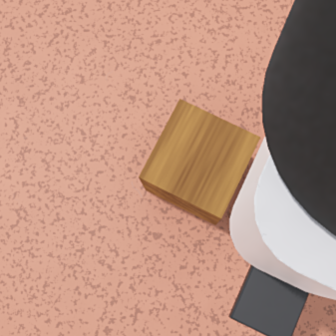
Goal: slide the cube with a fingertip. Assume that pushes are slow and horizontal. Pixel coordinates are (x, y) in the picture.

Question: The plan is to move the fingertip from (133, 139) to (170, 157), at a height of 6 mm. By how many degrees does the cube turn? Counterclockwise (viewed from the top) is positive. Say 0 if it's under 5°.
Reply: 0
